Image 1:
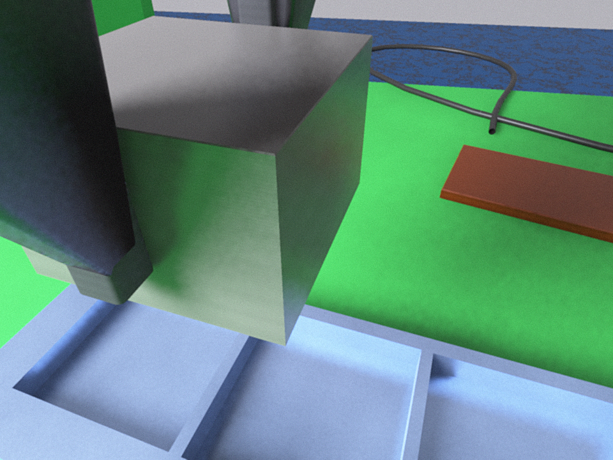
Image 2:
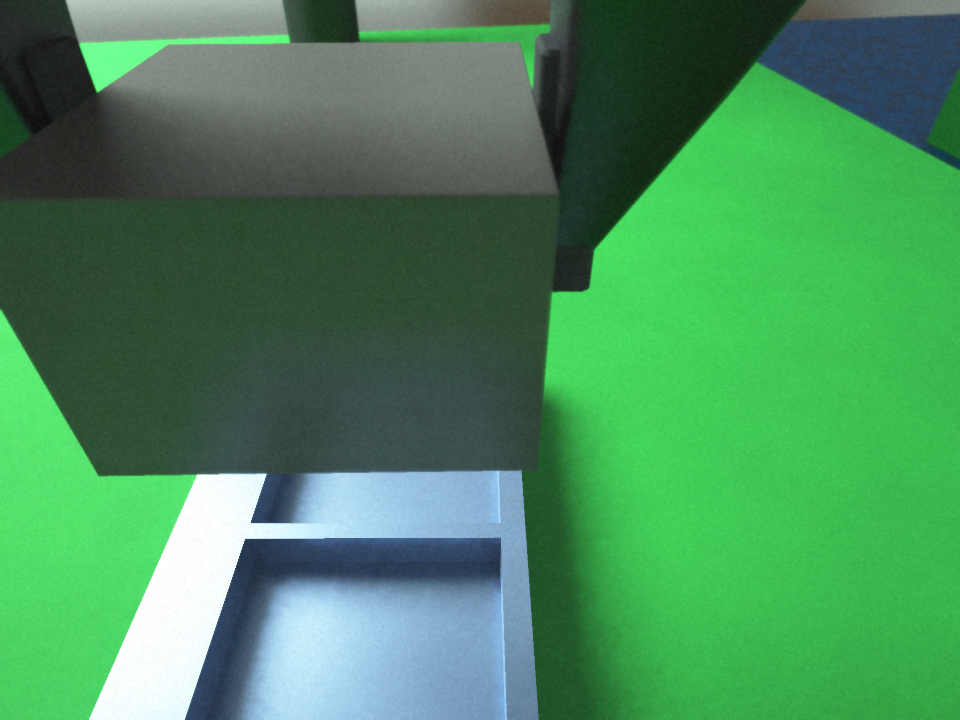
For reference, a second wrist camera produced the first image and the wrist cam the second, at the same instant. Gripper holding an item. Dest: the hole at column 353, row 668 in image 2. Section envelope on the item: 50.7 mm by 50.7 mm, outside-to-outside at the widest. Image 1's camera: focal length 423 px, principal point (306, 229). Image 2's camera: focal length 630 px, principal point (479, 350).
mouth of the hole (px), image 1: (313, 397)
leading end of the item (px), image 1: (219, 223)
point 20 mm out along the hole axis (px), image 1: (314, 355)
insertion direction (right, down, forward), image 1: [0.00, 0.78, 0.63]
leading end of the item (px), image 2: (350, 339)
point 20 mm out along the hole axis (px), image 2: (336, 608)
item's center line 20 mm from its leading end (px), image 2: (329, 216)
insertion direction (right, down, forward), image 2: [0.00, 0.78, 0.63]
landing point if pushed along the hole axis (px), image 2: (385, 550)
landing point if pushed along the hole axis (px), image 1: (243, 364)

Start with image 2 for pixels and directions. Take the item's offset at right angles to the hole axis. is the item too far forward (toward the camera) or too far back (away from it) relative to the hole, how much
too far back, 21 mm

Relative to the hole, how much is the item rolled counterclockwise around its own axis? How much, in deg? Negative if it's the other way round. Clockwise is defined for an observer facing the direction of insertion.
0.8

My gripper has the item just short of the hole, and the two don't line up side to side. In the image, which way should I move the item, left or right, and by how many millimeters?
Left, 10 mm

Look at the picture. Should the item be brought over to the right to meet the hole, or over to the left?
left

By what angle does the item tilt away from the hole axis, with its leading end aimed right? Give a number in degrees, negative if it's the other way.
0.0

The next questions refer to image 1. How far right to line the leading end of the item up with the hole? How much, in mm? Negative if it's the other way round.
19

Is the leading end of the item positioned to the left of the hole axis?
yes

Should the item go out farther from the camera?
No

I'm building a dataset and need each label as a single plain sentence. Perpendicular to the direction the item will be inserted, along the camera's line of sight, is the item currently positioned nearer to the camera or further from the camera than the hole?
It is positioned further from the camera.
